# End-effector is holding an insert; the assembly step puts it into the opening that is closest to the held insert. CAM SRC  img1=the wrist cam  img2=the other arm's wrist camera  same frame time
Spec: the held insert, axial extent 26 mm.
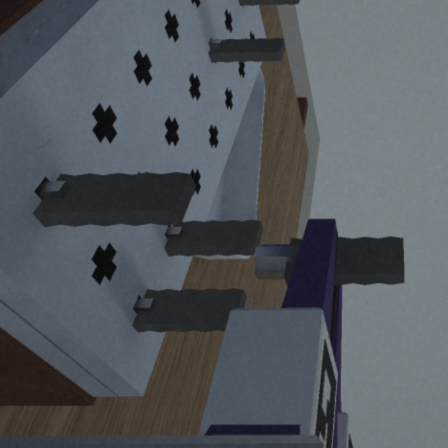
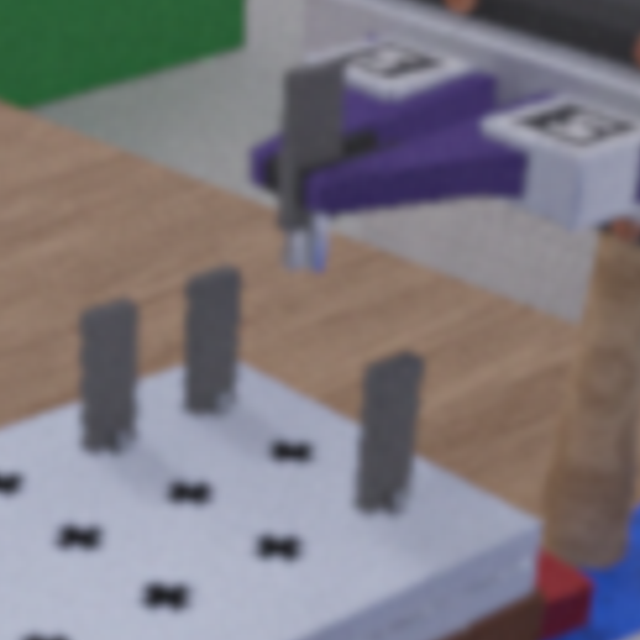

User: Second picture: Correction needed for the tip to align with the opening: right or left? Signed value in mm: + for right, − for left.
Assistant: 0.0

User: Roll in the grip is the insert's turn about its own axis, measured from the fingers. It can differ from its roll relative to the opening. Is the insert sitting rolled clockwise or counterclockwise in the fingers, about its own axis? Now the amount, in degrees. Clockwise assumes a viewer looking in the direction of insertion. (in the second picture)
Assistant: 0°

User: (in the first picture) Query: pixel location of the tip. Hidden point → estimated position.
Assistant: [258, 261]

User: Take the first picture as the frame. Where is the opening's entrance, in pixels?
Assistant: [104, 263]

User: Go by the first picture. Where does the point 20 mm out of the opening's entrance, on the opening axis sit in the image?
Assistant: [214, 262]

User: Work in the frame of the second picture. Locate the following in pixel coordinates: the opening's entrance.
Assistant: [291, 452]

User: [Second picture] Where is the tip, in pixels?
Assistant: [303, 263]

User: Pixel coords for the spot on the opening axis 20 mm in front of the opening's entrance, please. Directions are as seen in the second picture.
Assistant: [300, 320]

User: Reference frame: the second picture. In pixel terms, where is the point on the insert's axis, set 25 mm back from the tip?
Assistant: [315, 75]

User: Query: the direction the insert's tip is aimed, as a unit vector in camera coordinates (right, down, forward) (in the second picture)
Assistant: [-0.01, 0.85, 0.53]

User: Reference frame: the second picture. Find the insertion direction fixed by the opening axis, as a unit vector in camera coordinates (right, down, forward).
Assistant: [-0.01, 0.85, 0.53]

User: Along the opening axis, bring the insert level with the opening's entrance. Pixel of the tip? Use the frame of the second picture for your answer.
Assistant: [291, 452]

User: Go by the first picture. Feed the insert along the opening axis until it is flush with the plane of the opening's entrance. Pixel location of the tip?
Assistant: [104, 263]
